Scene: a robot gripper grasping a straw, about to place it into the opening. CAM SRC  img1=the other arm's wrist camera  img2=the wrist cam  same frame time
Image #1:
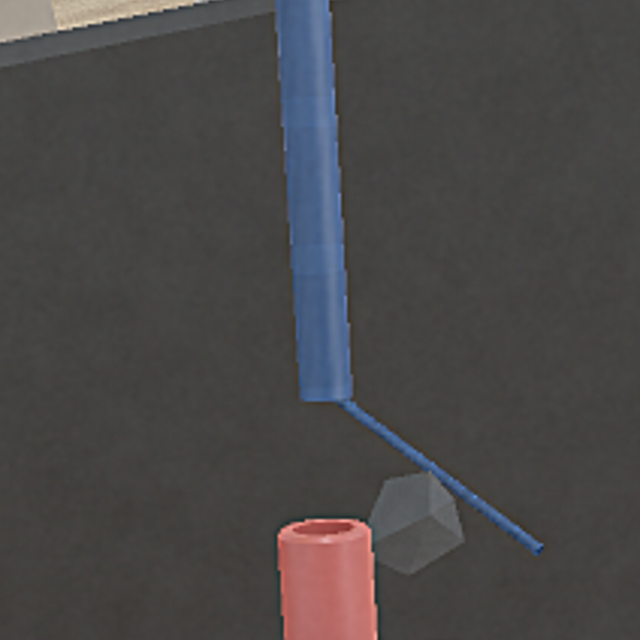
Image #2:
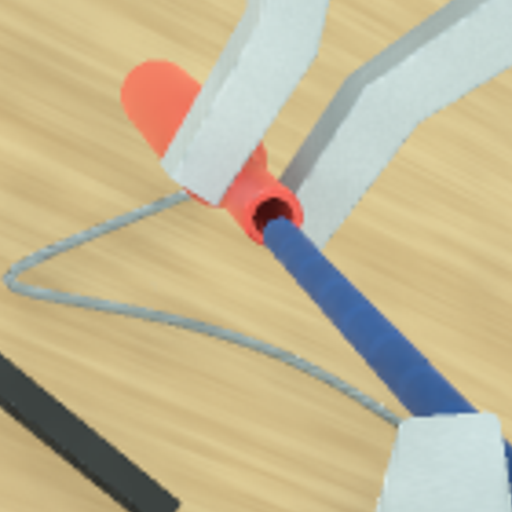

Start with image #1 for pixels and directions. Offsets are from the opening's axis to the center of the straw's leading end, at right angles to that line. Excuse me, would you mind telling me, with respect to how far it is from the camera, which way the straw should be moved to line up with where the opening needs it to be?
Nearer the camera
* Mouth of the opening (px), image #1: (323, 528)
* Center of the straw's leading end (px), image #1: (326, 397)
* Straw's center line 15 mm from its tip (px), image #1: (315, 221)
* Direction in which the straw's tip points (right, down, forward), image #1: [0.06, 0.98, 0.17]
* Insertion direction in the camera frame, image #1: [0.06, 0.98, 0.17]
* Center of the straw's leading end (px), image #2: (280, 235)
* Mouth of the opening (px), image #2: (273, 217)
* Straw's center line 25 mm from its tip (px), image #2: (320, 278)
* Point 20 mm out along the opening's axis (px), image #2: (302, 248)
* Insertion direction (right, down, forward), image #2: [-0.31, -0.15, 0.94]
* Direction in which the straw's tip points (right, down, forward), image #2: [-0.31, -0.15, 0.94]
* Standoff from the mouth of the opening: 11 mm
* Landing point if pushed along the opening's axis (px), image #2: (264, 218)
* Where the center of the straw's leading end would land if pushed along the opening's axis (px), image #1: (334, 525)
